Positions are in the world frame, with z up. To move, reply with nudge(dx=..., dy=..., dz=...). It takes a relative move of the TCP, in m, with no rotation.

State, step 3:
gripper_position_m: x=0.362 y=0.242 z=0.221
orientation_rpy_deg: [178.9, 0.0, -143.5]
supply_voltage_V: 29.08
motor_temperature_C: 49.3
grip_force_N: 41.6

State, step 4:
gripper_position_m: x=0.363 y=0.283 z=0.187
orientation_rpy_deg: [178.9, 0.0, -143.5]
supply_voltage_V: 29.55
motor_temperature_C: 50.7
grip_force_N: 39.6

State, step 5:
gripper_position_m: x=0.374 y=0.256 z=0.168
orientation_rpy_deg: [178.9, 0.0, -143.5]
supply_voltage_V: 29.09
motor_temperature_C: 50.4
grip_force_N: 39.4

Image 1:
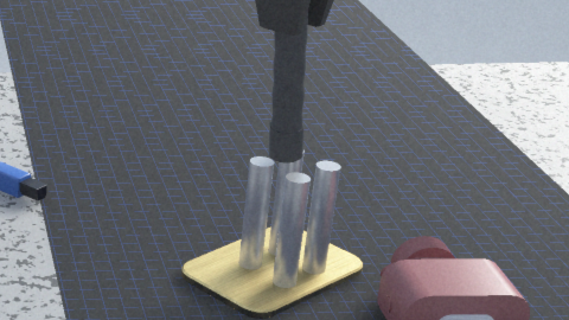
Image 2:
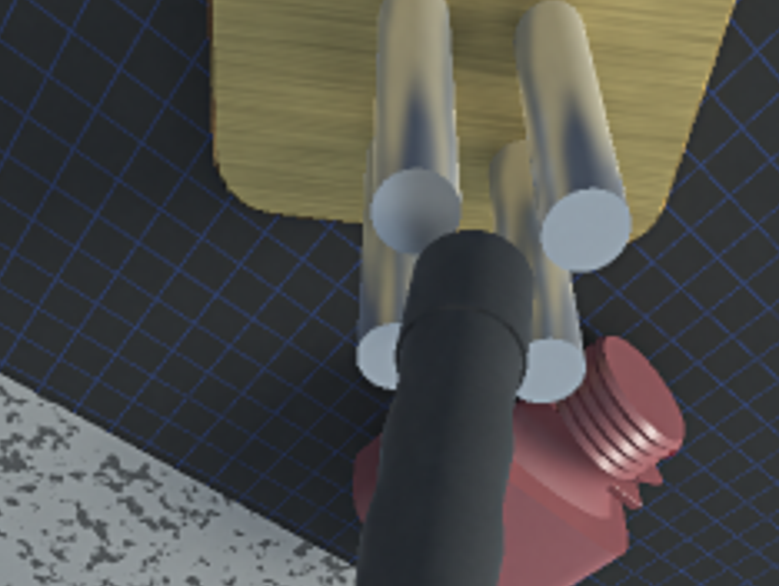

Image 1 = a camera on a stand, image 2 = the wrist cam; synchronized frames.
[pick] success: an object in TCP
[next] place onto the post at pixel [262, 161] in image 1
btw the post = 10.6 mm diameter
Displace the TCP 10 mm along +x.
nudge(dx=0.010, dy=0.000, dz=0.000)
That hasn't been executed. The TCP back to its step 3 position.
nudge(dx=-0.012, dy=-0.014, dz=0.053)
